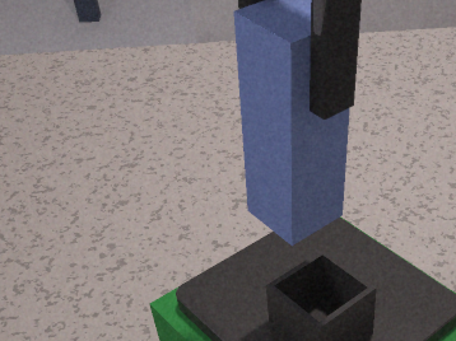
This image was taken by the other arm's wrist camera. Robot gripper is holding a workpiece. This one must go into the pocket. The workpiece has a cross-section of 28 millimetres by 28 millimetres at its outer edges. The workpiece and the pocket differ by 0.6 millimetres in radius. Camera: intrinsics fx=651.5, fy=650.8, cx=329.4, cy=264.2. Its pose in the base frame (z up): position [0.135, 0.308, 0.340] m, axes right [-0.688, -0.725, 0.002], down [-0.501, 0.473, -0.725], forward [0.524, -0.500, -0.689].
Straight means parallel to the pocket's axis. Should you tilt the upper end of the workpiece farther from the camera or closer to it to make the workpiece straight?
farther
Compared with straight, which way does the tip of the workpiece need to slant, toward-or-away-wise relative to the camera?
Toward the camera
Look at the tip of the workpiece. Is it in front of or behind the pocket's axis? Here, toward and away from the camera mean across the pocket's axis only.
behind
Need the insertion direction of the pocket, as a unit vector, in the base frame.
[0.00, 0.00, -1.00]
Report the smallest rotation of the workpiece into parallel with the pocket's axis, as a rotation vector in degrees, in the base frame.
[0, 3, 0]
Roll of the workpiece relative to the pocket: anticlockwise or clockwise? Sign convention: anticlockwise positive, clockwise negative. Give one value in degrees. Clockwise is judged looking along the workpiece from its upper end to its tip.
0
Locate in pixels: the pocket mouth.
[320, 286]
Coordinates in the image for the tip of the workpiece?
[295, 213]
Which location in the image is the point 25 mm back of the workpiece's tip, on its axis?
[295, 165]
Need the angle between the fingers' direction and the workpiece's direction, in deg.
0
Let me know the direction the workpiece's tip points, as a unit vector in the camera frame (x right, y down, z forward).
[-0.04, 0.70, 0.72]
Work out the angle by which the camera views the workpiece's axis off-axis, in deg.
49
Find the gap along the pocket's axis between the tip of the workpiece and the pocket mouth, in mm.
31.7
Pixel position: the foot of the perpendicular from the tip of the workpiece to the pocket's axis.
[320, 231]
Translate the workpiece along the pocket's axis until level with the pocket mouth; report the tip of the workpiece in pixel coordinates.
[297, 267]
